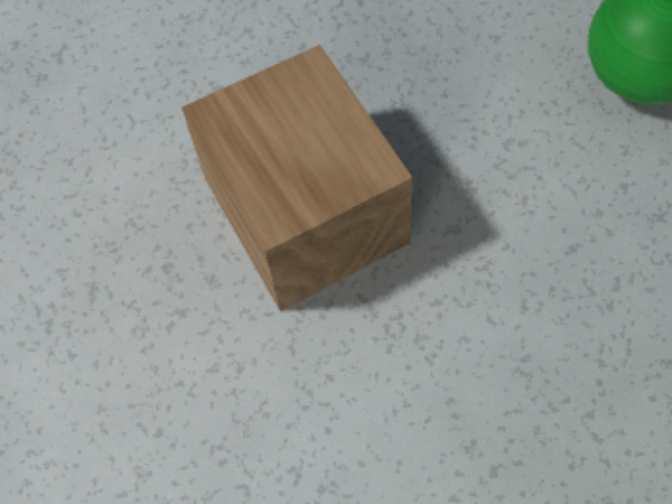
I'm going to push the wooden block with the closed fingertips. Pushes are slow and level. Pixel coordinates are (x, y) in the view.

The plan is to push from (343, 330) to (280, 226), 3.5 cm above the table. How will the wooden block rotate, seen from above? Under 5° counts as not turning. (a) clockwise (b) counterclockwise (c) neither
a
